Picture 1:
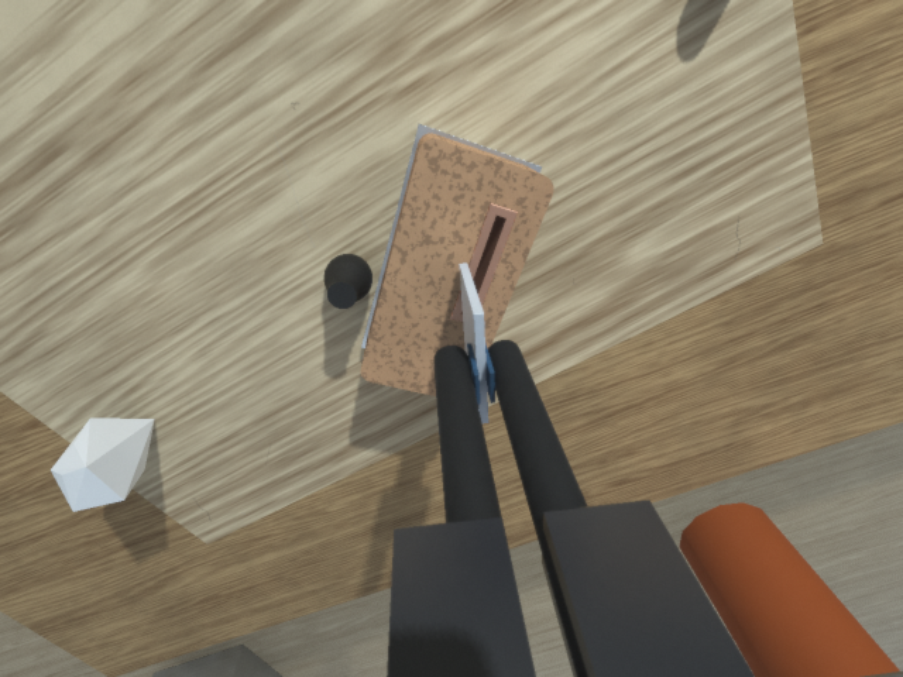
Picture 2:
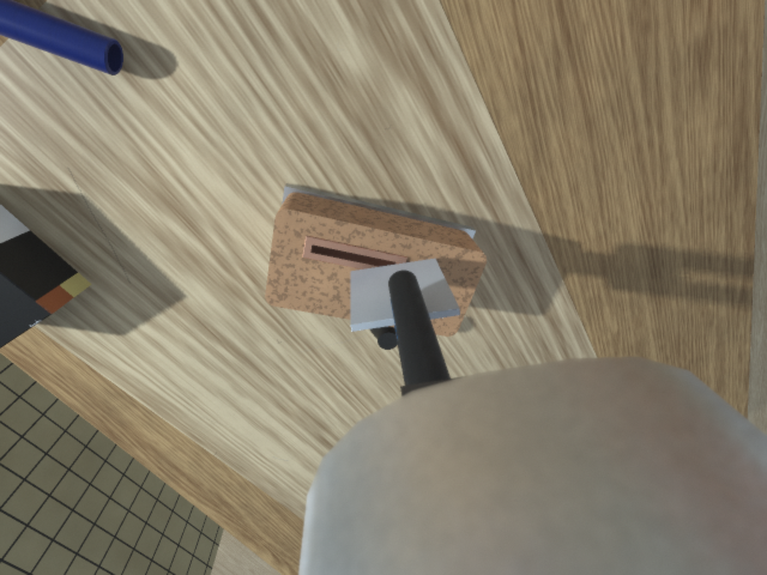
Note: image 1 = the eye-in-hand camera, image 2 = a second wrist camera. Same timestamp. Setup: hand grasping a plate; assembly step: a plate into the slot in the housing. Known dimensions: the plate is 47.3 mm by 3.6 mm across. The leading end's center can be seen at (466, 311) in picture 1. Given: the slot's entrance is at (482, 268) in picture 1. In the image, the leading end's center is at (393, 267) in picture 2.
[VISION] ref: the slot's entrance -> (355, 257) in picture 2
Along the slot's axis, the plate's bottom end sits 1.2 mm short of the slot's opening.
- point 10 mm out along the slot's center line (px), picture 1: (485, 276)
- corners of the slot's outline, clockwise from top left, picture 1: (496, 215), (506, 218), (470, 316), (460, 314)
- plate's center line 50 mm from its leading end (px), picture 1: (480, 367)
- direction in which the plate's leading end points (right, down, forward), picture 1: [-0.08, -0.47, 0.88]
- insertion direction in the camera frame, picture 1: [-0.08, -0.47, 0.88]
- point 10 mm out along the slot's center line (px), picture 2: (355, 265)
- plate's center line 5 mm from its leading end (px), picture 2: (394, 271)
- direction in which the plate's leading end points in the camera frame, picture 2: [-0.07, -0.47, 0.88]
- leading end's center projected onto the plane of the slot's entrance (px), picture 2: (393, 266)
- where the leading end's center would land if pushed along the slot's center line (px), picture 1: (465, 310)

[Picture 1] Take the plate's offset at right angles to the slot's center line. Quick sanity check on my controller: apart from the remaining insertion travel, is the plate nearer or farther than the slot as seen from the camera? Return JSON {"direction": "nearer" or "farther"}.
{"direction": "farther"}

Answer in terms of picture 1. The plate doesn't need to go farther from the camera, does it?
No, it doesn't.

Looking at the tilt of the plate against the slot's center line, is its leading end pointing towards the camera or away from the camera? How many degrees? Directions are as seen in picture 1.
0°

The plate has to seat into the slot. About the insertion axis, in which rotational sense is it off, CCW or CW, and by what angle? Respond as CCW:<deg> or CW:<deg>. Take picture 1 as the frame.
CCW:22

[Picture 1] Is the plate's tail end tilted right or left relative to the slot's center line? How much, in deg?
0°

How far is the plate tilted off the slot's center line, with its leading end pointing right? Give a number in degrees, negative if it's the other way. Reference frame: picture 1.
0

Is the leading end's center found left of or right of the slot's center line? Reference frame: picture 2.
right

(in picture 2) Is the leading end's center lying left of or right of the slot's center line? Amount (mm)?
right, 20.0 mm
